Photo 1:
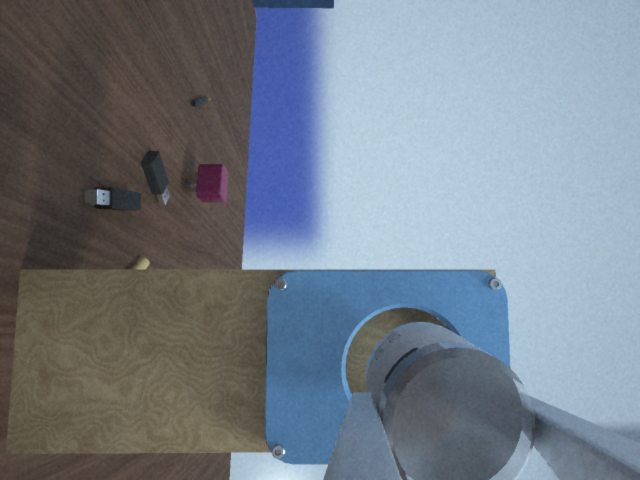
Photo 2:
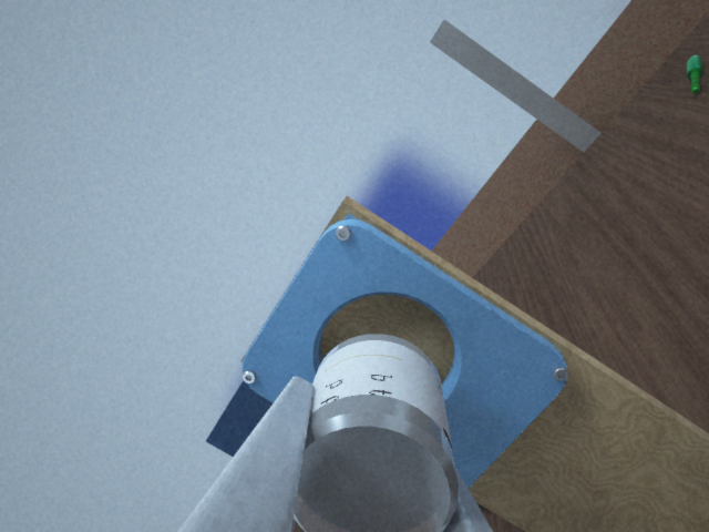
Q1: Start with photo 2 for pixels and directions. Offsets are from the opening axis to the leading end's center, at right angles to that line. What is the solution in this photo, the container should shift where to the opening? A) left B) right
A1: B
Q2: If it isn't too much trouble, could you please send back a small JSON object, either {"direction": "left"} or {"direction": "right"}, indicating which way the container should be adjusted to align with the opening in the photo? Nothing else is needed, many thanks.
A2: {"direction": "right"}
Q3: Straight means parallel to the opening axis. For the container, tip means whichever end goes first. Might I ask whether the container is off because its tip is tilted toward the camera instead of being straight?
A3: No
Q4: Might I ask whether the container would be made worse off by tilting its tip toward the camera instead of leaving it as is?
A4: No
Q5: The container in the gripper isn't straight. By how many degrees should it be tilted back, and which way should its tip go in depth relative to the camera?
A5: 2°, tip toward the camera
